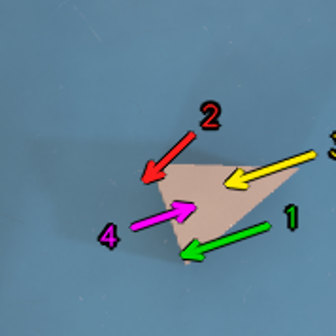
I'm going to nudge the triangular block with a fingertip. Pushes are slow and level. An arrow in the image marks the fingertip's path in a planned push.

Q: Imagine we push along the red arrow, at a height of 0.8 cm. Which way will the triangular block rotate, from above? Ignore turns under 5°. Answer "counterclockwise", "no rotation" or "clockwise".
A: counterclockwise
